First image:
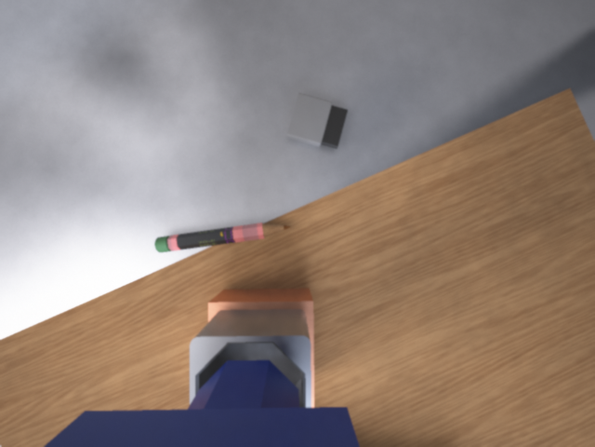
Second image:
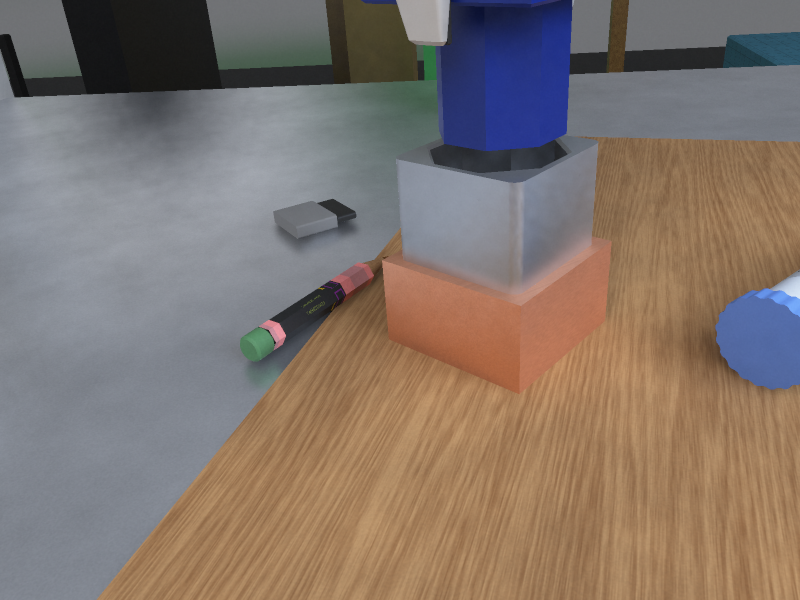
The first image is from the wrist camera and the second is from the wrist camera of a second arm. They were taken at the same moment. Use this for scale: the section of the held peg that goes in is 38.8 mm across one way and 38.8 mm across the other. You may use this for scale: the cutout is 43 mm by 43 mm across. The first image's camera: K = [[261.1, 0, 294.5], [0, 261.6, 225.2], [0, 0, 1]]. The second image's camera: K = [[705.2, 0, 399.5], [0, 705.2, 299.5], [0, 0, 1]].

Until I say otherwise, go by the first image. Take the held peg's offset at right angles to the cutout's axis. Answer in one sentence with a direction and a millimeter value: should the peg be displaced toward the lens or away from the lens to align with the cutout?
It should be displaced 1.4 mm toward the lens.
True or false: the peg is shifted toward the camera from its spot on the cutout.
False
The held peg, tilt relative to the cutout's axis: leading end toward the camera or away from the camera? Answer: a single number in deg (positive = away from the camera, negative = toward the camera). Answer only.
0
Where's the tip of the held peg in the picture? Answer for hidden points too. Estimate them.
(248, 411)
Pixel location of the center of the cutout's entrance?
(250, 397)
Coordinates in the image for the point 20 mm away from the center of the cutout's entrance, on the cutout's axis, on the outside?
(241, 435)
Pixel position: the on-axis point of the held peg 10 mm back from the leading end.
(243, 430)
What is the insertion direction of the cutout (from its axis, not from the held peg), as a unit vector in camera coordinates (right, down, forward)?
[-0.01, 0.02, 1.00]
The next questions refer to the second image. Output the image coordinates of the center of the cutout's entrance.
(497, 149)
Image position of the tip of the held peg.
(500, 132)
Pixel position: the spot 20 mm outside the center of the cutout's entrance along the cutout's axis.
(497, 87)
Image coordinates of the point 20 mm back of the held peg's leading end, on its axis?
(500, 68)
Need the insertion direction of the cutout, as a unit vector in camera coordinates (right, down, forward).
[0.07, 0.88, 0.48]
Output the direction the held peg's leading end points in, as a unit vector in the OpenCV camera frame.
[0.07, 0.88, 0.48]
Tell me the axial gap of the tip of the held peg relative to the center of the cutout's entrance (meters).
0.0060
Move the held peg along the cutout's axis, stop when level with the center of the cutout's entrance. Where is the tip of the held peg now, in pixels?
(500, 150)
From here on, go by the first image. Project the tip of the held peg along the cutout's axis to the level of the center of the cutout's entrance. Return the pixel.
(251, 401)
